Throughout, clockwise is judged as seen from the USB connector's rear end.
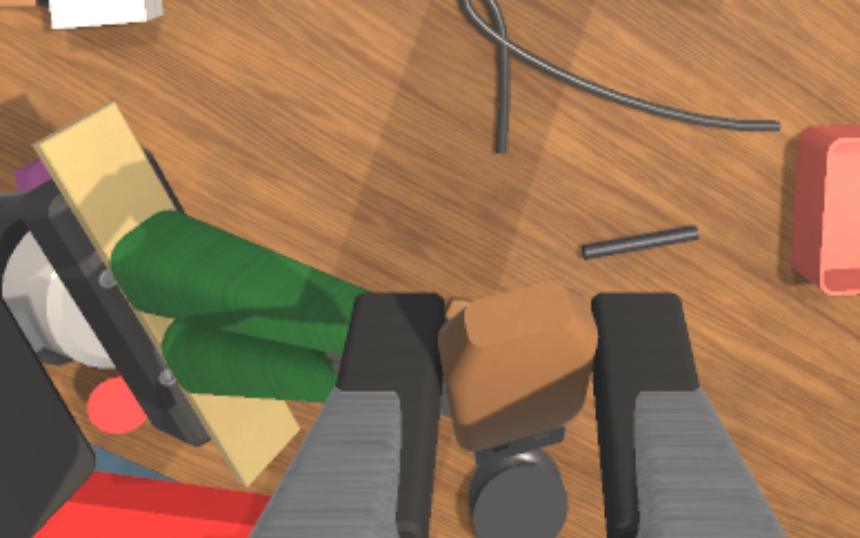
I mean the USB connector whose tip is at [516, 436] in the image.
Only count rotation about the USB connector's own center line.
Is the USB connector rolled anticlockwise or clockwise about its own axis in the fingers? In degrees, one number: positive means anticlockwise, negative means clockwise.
15
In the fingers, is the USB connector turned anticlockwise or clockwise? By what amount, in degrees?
15° anticlockwise
